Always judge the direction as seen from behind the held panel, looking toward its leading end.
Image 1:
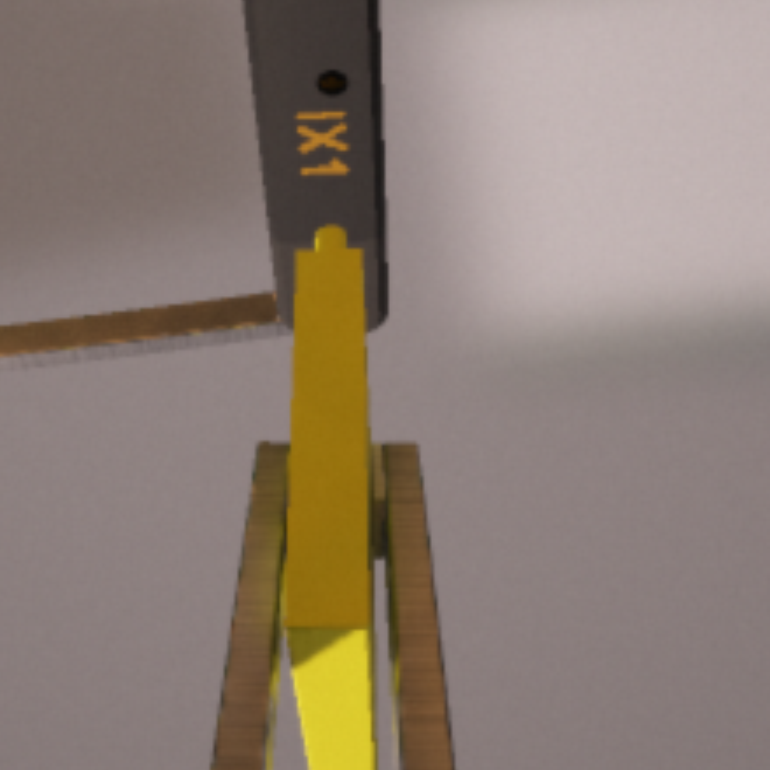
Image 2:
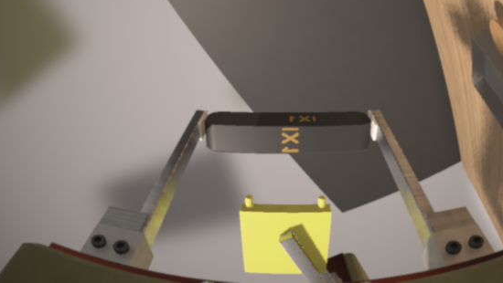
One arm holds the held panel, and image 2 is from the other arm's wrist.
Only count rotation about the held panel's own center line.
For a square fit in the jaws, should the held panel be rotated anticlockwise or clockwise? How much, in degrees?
3 deg clockwise
